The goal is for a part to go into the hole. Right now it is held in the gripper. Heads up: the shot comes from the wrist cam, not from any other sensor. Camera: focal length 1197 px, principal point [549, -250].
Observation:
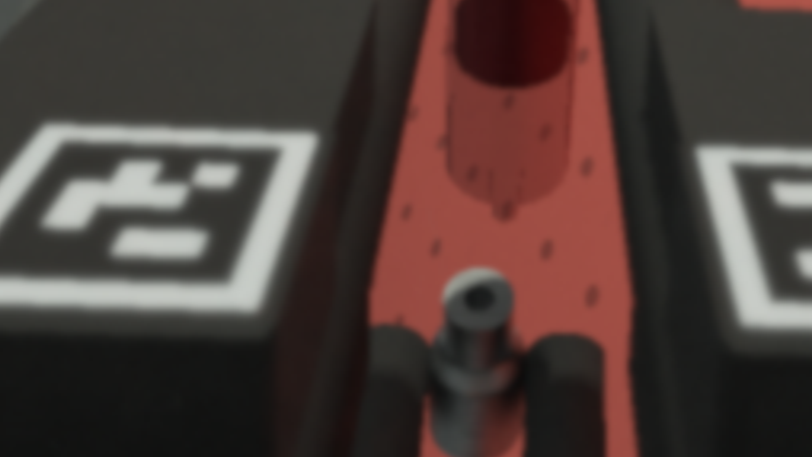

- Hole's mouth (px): [479, 298]
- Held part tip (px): [504, 212]
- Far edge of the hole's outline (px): [479, 284]
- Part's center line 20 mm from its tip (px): [509, 112]
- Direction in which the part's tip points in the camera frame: [-0.05, 0.90, 0.44]
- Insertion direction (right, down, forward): [-0.05, 0.90, 0.44]
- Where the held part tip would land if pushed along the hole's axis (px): [501, 302]

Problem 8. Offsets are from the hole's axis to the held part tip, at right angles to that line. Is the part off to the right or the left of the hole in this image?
The right

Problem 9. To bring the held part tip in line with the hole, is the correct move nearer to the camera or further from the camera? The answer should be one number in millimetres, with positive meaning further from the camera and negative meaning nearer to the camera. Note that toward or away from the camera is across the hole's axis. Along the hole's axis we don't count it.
1

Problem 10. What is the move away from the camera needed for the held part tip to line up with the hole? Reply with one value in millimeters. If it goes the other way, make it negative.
1
